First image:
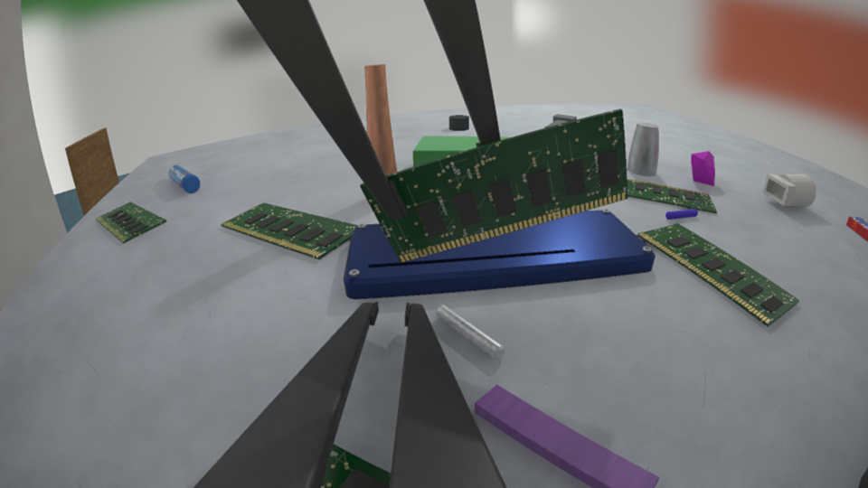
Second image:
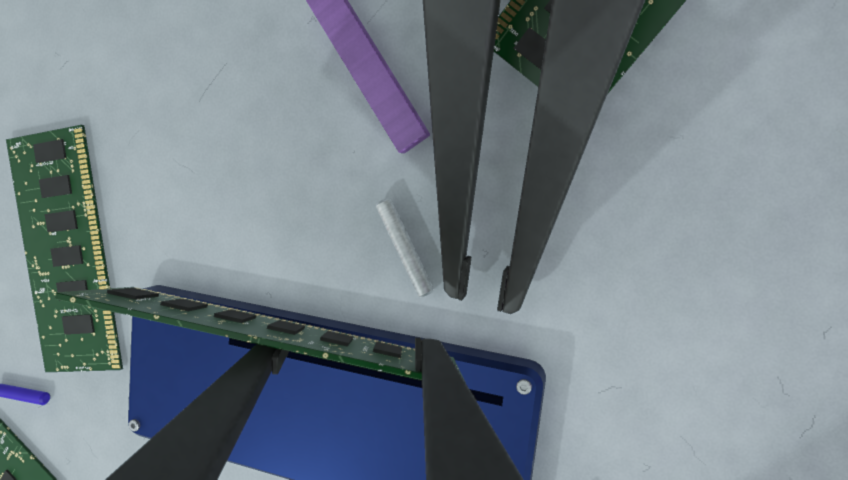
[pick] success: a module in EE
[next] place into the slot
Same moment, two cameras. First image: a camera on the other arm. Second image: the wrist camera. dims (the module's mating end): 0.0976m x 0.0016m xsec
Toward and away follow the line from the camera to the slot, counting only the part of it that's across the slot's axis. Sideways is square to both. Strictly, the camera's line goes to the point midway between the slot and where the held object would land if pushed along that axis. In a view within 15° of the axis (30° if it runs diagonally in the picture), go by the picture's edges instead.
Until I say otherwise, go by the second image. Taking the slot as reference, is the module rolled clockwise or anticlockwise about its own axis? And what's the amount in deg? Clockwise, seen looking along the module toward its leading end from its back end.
Clockwise, 4.9 deg
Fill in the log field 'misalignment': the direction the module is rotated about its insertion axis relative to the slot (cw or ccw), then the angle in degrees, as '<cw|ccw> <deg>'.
cw 4.9
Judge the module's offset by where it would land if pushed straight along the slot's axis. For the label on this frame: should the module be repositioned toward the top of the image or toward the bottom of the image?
Bottom
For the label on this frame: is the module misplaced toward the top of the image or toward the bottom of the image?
Top
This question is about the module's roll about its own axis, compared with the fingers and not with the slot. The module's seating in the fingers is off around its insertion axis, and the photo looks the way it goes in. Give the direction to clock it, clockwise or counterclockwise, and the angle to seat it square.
counterclockwise, 11.7°
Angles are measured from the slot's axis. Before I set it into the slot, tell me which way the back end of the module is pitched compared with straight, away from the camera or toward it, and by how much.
Toward the camera by 20.9°
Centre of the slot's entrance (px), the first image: (475, 258)
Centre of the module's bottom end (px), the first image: (514, 230)
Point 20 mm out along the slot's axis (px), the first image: (476, 219)
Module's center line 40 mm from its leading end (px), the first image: (491, 144)
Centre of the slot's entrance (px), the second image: (356, 368)
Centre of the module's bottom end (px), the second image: (293, 324)
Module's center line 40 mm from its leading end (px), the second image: (261, 341)
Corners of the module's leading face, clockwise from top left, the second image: (141, 288), (445, 355), (443, 360), (140, 293)
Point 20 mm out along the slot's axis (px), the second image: (329, 388)
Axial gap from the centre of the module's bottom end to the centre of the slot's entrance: 2.30 cm
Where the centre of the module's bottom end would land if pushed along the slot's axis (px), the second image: (328, 308)
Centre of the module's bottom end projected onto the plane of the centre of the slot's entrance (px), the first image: (511, 278)
